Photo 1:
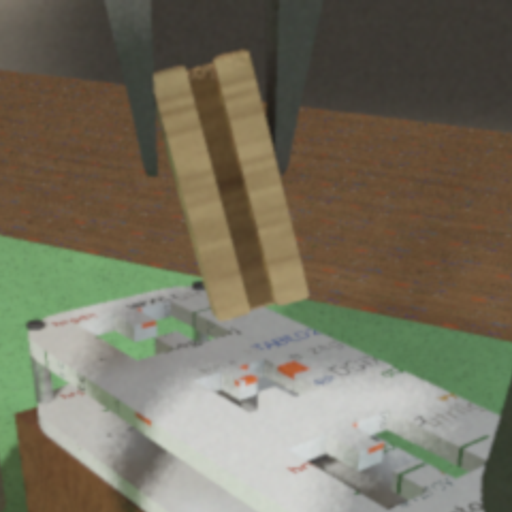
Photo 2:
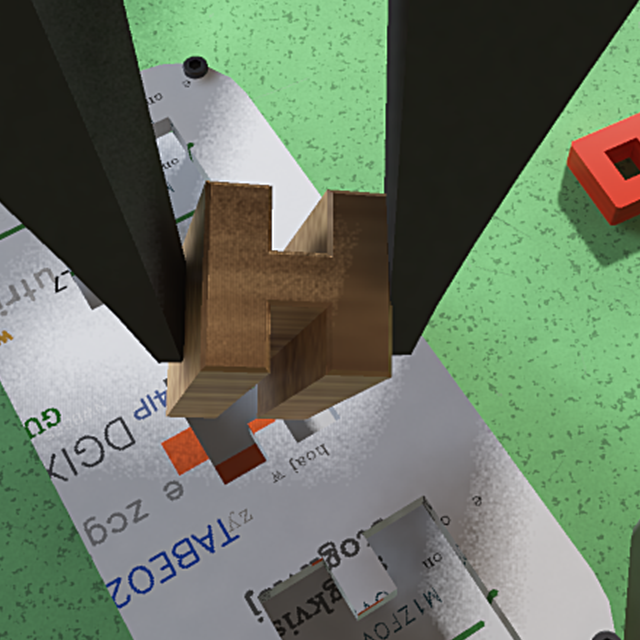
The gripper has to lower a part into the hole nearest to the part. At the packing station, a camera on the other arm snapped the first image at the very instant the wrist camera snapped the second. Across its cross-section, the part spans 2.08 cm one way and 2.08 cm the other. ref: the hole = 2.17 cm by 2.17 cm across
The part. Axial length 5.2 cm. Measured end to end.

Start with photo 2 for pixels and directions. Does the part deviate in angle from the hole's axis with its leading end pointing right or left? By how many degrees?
9.2 degrees left
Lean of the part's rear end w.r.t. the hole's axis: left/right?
Right
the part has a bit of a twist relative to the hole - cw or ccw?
cw
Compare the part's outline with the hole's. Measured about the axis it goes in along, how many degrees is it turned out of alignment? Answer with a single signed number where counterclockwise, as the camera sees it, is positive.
-29.9 degrees
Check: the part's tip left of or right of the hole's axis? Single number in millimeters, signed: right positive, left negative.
-0.4
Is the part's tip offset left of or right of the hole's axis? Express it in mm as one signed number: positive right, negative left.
-0.4
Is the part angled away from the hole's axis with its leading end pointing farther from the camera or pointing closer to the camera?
Farther
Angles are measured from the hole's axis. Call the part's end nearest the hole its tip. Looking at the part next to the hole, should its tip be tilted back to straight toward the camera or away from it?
Its tip should be tilted back toward the camera.
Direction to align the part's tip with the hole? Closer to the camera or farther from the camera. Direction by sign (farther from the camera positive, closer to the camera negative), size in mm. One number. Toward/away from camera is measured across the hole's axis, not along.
0.2
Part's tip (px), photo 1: (259, 307)
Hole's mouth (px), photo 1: (257, 384)
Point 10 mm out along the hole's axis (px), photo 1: (257, 345)
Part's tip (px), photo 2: (237, 350)
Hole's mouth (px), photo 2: (251, 399)
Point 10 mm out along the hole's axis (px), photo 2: (245, 373)
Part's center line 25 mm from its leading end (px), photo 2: (262, 321)
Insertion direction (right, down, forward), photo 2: [-0.01, 0.48, 0.88]
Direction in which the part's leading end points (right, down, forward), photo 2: [-0.25, 0.20, 0.95]
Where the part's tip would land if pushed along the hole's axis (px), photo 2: (249, 400)
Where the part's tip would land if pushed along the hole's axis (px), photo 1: (258, 383)
